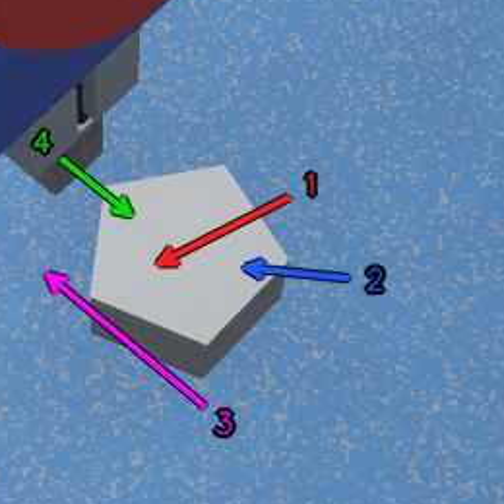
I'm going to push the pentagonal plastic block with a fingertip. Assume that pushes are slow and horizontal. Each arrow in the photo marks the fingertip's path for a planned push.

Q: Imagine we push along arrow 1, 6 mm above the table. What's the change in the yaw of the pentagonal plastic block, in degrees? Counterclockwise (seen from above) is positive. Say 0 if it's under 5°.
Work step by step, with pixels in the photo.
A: The push goes from (287, 197) to (159, 263).
In the photo, it goes mostly left.
The center of mass is at (181, 268). Projected to the push's height, it's at (180, 278).
The push's line passes above the center of mass.
Pushing left, above the center of mass, turns it counterclockwise.
Answer: 29
